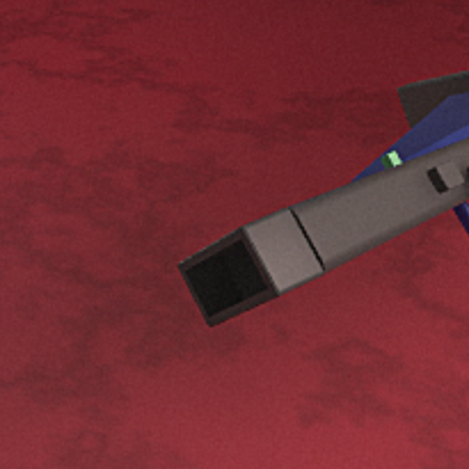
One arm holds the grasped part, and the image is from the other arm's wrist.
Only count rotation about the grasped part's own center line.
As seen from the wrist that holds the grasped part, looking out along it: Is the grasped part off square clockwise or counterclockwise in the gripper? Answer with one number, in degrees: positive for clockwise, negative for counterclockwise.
+16
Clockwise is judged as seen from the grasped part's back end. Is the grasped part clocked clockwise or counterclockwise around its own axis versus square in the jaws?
clockwise
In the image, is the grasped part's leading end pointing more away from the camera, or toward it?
toward
